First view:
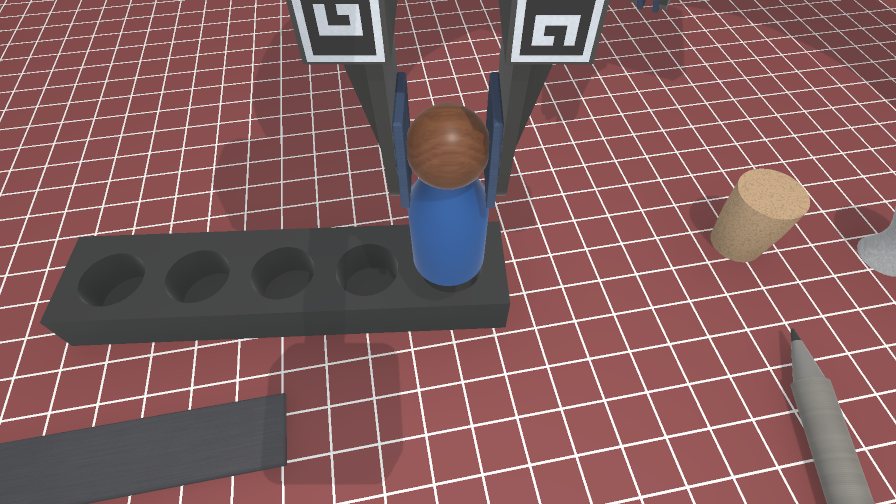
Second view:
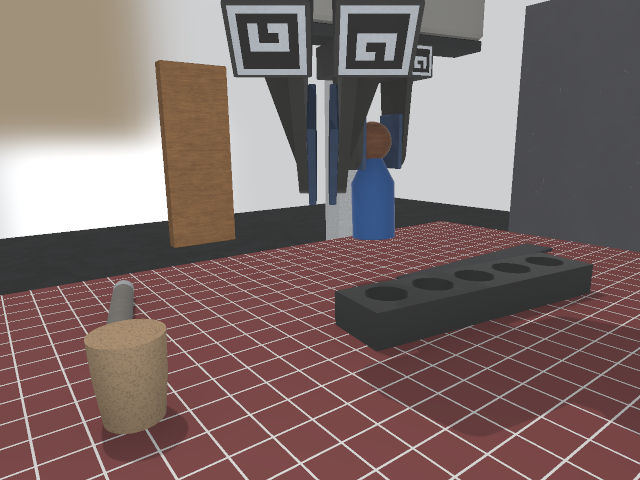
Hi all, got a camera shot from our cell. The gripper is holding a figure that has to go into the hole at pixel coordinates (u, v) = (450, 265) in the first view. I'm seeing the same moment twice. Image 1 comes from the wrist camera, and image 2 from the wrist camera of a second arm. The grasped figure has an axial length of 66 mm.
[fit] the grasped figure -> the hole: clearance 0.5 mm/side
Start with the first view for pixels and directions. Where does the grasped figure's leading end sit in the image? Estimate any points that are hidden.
(448, 255)
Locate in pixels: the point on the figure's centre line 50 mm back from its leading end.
(448, 160)
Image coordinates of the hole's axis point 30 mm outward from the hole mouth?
(451, 221)
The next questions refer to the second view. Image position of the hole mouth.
(386, 293)
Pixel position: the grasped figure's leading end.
(373, 237)
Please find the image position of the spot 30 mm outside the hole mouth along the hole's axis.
(387, 242)
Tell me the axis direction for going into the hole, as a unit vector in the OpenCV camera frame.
[0.01, 0.98, 0.22]
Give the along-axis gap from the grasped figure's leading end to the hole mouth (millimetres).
30.2 mm
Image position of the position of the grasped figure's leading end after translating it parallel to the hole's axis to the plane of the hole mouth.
(373, 285)
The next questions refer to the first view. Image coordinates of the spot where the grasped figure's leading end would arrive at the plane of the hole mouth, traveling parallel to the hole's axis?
(448, 298)
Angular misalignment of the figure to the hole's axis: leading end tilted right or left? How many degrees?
0°
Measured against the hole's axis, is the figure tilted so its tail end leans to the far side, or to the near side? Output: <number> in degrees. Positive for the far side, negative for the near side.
-4
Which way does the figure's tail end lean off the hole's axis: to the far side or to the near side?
Near side
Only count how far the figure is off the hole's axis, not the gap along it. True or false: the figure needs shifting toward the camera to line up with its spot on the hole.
False
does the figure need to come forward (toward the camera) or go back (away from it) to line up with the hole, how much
back, 15.7 mm
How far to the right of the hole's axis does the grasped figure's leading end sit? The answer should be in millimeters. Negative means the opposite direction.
-0.8
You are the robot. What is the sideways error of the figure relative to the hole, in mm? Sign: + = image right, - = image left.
-0.8 mm
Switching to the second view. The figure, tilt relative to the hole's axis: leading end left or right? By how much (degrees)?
Right, 2°
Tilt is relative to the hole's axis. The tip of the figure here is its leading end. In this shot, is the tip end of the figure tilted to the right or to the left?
It's tilted to the right.
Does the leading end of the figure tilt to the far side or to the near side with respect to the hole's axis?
Near side
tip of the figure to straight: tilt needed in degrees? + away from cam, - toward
+3°
